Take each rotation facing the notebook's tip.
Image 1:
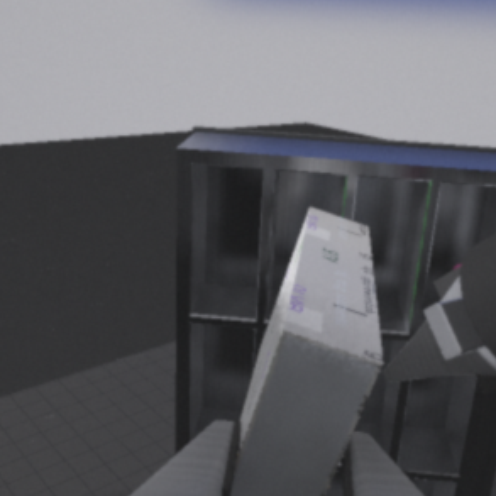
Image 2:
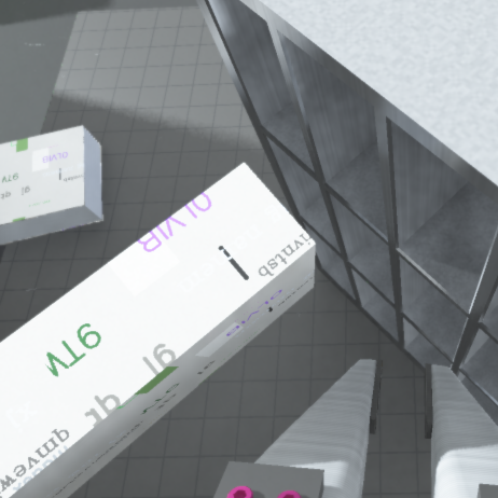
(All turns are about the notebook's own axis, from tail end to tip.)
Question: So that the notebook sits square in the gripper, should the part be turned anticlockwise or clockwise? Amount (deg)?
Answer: clockwise, 14 deg

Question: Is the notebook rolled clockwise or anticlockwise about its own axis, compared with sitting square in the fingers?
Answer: anticlockwise
